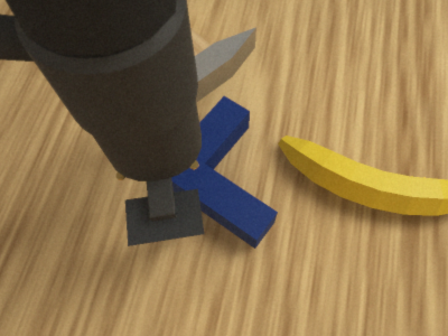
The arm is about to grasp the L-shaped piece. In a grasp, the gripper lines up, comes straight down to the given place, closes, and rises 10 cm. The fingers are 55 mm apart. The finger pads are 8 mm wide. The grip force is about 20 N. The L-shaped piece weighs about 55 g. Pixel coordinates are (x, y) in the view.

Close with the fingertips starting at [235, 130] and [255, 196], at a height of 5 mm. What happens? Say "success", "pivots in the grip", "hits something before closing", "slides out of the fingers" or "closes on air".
hits something before closing
